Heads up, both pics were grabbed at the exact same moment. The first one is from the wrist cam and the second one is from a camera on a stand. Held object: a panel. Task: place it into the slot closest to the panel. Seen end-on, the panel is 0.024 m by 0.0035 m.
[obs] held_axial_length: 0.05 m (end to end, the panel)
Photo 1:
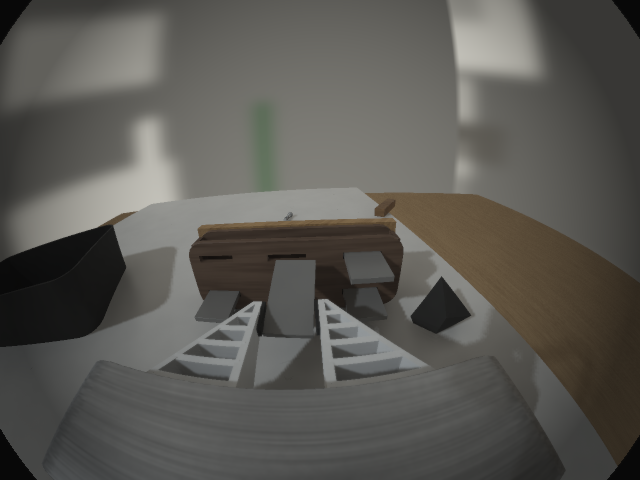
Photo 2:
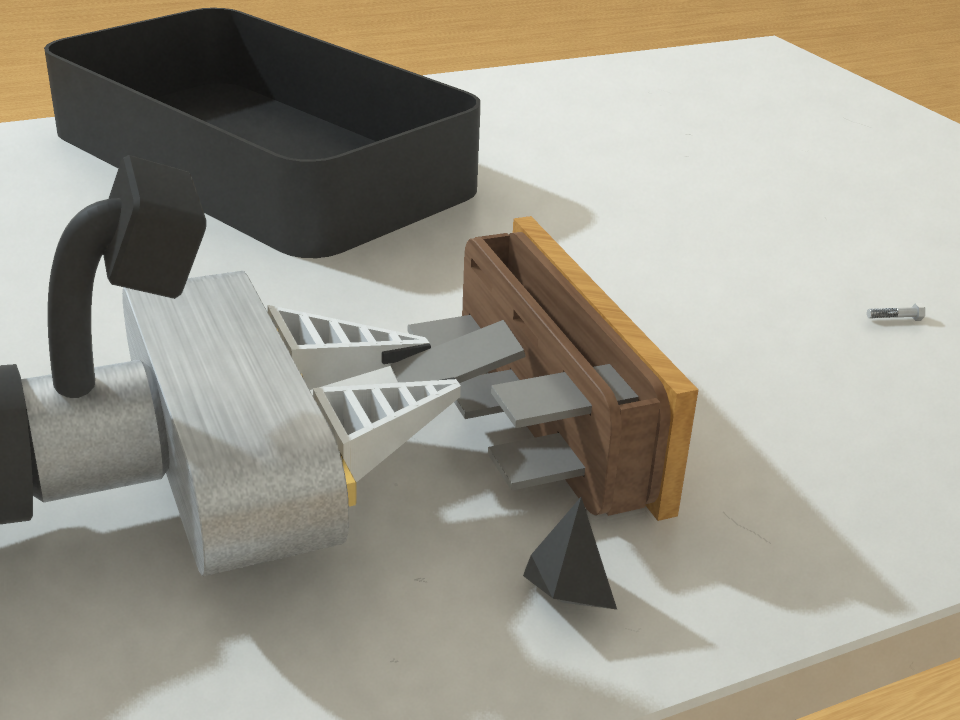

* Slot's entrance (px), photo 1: [286, 257]
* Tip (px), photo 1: [295, 261]
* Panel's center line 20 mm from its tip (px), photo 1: [292, 287]
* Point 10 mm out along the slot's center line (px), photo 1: [284, 265]
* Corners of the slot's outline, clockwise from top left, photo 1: [266, 254], [305, 253], [306, 260], [267, 261]
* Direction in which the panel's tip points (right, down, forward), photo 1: [0.00, -0.63, 0.78]
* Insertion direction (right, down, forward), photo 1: [-0.04, -0.39, 0.92]
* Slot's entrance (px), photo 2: [525, 329]
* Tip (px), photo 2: [514, 337]
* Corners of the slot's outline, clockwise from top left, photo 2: [513, 309], [538, 339], [537, 349], [513, 319]
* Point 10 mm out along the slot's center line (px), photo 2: [502, 333]
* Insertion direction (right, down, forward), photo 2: [0.93, -0.16, 0.33]
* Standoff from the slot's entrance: 7.6 mm
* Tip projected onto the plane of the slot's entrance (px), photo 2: [532, 334]
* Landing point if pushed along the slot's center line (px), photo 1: [296, 255]

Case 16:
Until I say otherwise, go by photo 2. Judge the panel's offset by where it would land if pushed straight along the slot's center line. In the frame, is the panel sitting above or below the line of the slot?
Below

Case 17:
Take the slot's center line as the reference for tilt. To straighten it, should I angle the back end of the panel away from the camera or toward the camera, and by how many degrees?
Toward the camera, 11 degrees

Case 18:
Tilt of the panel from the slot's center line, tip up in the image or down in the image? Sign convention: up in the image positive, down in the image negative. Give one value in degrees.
12

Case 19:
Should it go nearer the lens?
No
